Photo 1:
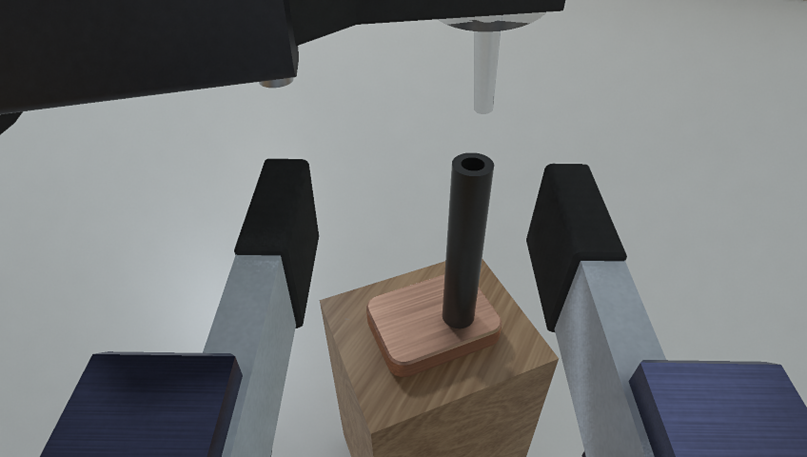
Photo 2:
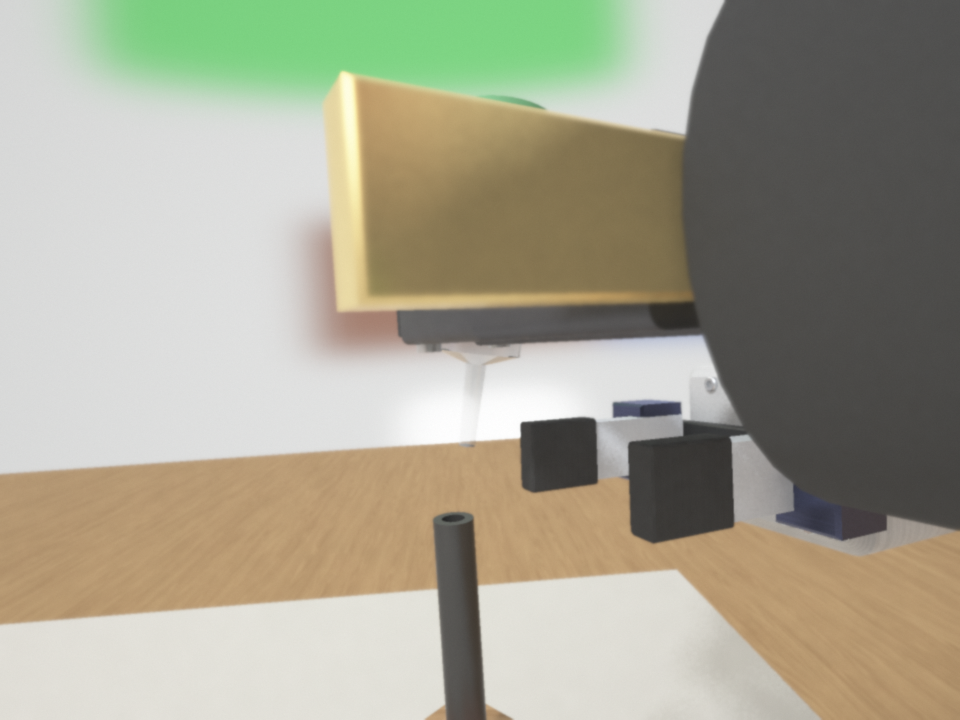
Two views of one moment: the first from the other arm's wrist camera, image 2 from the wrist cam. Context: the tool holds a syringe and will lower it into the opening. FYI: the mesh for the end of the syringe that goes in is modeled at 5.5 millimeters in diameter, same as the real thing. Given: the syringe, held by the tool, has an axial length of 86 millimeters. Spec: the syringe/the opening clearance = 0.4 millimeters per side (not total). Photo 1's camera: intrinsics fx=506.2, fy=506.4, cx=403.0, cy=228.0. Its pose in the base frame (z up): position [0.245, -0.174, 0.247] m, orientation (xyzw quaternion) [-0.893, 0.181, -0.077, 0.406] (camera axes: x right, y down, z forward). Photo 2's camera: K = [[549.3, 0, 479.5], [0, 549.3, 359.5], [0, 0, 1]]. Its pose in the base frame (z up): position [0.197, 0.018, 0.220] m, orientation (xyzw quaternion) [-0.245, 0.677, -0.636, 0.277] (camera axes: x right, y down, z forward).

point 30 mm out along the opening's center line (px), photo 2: (445, 405)
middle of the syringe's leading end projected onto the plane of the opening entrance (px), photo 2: (471, 514)

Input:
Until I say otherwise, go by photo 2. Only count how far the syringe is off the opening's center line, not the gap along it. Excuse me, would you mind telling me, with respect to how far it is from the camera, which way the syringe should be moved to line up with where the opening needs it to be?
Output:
Nearer the camera

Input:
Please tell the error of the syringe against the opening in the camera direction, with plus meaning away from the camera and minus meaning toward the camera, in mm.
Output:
+2.2 mm
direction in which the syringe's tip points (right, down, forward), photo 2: [-0.11, 0.99, 0.04]
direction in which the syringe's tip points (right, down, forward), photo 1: [0.08, 0.64, 0.77]
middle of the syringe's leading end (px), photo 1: (483, 108)
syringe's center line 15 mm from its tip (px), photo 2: (473, 389)

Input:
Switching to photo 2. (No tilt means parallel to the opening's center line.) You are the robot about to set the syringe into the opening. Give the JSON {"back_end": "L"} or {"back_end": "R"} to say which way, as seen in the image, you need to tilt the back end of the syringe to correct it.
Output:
{"back_end": "L"}

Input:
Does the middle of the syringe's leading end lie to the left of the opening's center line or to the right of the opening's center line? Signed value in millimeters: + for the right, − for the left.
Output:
4.9

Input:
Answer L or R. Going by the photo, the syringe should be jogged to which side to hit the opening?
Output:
L

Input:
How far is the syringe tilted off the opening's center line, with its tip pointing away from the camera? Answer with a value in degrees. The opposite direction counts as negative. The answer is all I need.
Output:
1
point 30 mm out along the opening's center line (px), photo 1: (484, 49)
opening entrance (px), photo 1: (472, 164)
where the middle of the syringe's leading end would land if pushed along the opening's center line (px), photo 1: (476, 176)
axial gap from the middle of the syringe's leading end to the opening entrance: 18.7 mm
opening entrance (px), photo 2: (453, 518)
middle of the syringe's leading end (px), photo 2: (467, 445)

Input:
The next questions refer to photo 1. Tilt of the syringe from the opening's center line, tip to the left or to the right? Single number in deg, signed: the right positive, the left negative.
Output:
3
